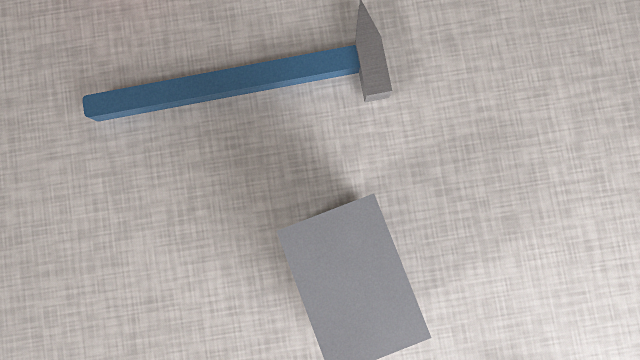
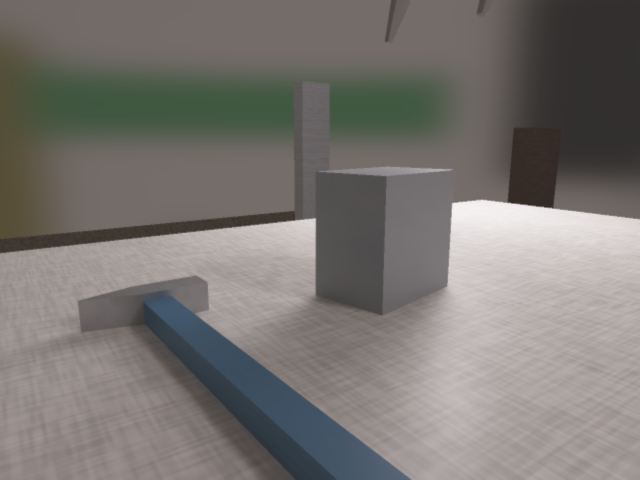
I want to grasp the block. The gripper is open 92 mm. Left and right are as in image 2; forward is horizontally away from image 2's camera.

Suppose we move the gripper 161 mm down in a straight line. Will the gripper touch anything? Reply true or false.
true
